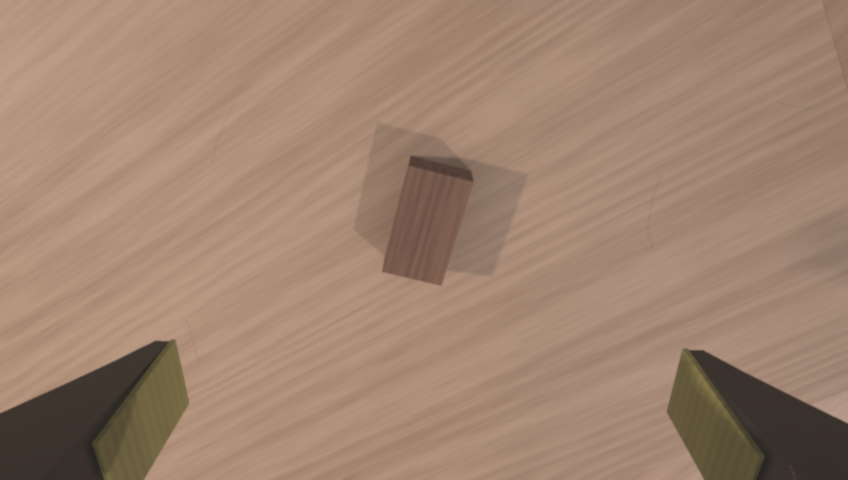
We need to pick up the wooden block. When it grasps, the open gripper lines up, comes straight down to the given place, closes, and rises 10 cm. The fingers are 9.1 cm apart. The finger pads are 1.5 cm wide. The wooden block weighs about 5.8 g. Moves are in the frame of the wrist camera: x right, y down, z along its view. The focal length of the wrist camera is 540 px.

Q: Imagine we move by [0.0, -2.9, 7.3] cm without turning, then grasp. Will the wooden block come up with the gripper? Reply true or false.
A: false
